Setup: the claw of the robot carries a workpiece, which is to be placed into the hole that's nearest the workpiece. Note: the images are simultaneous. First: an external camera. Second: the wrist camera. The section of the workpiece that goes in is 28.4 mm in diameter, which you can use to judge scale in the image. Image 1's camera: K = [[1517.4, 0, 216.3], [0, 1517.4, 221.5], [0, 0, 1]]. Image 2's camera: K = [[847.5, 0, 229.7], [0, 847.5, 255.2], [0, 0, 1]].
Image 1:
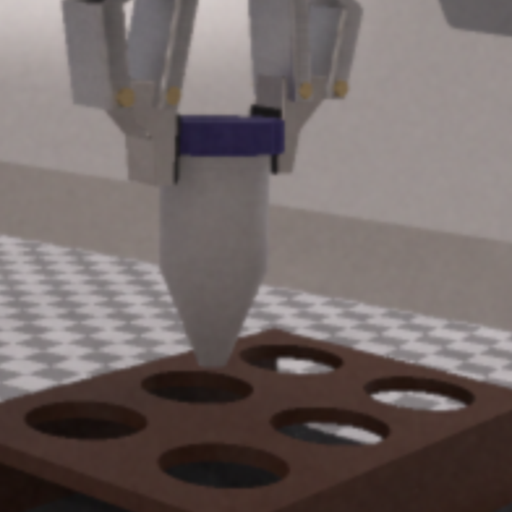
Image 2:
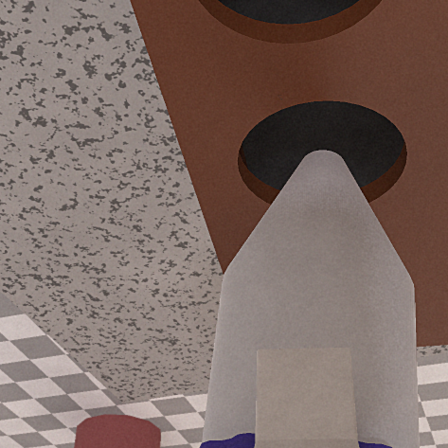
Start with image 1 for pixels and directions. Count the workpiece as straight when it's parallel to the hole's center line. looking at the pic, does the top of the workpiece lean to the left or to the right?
left
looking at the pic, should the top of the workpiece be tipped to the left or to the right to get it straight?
right
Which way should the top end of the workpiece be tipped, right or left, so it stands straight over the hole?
It should be tipped right.
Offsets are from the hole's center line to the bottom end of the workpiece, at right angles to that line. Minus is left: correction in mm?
-4 mm
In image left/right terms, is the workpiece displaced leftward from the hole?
No
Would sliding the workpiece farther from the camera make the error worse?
Yes
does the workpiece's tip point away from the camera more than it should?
no
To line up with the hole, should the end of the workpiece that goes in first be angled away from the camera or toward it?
away
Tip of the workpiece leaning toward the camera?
Yes
